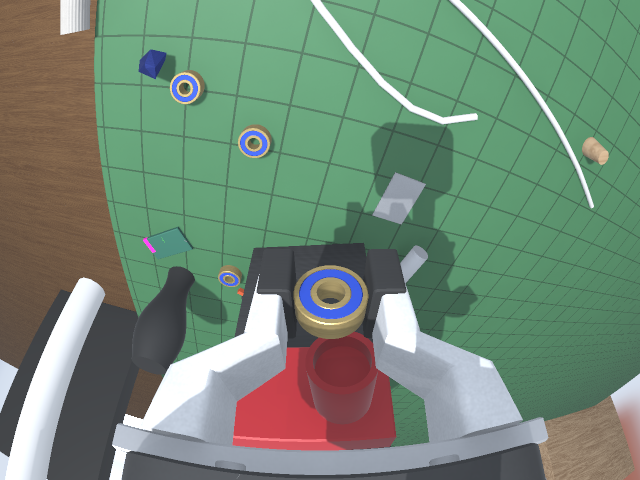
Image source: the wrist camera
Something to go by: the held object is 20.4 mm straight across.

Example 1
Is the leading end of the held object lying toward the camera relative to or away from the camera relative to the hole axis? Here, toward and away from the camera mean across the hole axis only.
away
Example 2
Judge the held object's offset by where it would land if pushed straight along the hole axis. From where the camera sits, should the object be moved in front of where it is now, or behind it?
in front
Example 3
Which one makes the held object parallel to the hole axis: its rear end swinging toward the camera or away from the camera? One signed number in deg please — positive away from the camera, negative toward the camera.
2
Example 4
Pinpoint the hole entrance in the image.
(342, 360)
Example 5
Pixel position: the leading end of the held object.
(330, 308)
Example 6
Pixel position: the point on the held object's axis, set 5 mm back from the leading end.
(330, 298)
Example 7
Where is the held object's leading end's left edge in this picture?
(295, 308)
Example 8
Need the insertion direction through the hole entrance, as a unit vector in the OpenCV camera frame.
[0.06, 0.76, 0.64]
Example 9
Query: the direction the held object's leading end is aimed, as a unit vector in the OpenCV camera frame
[0.00, 0.74, 0.68]
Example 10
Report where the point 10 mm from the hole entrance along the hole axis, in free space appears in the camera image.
(342, 346)
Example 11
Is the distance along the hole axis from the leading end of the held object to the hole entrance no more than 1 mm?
no
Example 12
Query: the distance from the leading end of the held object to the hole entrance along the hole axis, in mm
28 mm
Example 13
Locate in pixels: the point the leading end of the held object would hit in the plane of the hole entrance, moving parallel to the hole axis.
(333, 354)
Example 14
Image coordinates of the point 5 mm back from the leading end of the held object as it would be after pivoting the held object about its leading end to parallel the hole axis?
(329, 297)
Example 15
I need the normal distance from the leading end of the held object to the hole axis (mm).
4 mm
